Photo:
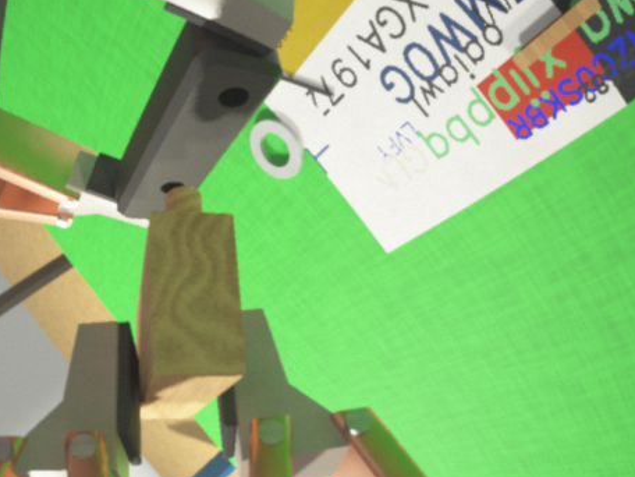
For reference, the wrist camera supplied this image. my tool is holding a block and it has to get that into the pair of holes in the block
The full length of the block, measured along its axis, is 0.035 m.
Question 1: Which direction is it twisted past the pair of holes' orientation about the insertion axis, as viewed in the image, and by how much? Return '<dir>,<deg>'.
counterclockwise,13
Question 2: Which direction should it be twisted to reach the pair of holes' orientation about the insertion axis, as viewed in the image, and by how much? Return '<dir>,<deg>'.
clockwise,13
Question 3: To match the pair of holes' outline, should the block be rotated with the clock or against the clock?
with
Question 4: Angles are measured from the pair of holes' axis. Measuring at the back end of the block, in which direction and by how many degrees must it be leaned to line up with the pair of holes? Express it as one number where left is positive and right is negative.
-2°
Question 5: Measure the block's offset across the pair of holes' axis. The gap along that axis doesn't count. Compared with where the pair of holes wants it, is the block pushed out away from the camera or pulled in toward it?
Pulled in
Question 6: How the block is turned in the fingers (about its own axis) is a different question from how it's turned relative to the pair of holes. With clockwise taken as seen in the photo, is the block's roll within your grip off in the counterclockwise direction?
No
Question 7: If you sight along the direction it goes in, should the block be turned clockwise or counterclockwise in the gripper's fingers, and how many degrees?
Counterclockwise, 9 degrees
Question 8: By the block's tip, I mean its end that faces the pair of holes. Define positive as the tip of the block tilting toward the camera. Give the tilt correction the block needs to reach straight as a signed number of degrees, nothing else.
2
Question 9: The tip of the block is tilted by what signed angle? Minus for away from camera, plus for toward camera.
-2°
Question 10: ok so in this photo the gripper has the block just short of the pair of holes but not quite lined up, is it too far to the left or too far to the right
too far to the left
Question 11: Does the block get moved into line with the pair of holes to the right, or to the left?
right
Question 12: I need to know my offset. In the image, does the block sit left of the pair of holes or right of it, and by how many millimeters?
Left of it, 8.9 mm
